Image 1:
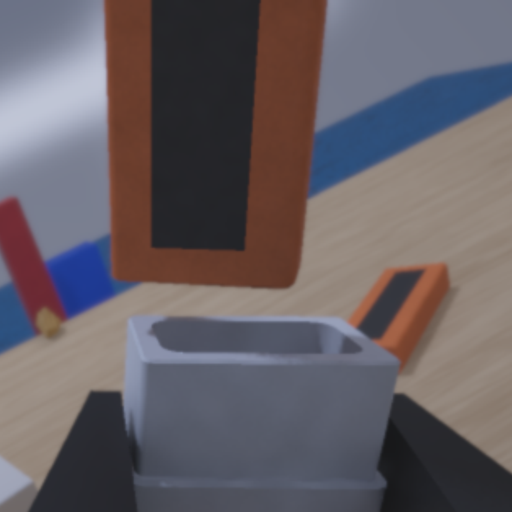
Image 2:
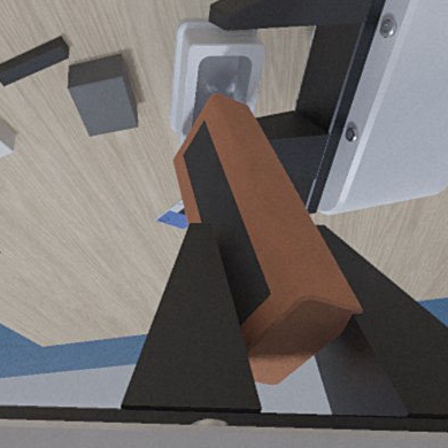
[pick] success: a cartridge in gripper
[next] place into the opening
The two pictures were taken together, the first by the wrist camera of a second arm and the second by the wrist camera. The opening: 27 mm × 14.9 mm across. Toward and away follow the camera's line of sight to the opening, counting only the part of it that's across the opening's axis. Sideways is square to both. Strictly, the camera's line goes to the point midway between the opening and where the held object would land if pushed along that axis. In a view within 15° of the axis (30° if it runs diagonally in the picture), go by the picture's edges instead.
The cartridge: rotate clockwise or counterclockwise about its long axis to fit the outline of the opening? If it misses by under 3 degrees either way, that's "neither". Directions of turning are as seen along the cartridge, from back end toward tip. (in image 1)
counterclockwise
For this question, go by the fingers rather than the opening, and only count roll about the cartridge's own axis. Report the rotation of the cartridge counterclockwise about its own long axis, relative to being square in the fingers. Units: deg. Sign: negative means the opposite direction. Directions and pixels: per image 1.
-23
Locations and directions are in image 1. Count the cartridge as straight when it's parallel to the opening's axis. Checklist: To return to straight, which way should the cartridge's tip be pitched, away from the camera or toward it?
The tip should be pitched 4° toward the camera.
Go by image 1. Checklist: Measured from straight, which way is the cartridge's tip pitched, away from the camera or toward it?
The tip is pitched 4° away from the camera.
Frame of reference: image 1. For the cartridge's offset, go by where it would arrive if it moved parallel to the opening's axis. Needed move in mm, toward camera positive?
1.6 mm
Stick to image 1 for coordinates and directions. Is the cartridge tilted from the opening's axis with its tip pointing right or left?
right
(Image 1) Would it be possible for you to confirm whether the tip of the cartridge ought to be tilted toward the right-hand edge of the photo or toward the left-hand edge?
It ought to be tilted toward the left-hand edge.
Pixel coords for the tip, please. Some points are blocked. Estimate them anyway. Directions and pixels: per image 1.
(205, 273)
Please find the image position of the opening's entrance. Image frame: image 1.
(251, 336)
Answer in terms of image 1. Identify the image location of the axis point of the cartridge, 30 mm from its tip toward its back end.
(213, 32)
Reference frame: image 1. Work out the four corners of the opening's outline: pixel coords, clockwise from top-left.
(148, 320), (327, 321), (371, 354), (162, 352)
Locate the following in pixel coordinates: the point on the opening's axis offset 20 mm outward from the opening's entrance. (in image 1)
(270, 188)
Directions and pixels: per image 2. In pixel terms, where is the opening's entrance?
(219, 102)
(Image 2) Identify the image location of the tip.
(209, 135)
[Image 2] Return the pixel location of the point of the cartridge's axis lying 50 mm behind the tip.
(257, 261)
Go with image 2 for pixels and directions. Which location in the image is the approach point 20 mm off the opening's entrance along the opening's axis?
(232, 133)
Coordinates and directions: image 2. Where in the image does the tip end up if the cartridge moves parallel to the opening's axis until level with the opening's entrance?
(205, 123)
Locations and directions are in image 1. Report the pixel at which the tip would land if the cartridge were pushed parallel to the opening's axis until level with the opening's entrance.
(199, 328)
